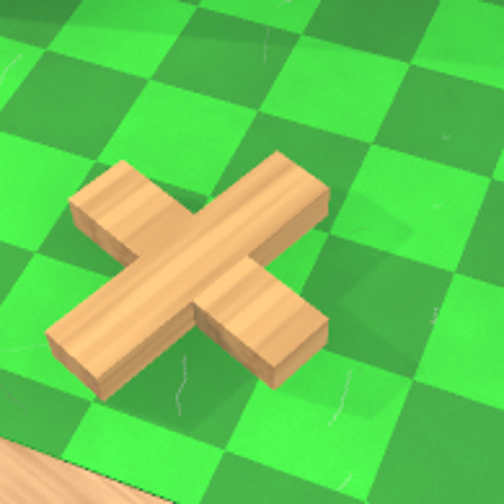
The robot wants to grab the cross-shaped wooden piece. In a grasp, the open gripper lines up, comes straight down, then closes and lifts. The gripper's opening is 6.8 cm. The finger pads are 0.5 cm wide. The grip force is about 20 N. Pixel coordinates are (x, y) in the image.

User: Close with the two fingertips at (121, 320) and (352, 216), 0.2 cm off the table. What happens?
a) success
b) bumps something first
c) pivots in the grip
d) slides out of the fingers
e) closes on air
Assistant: b
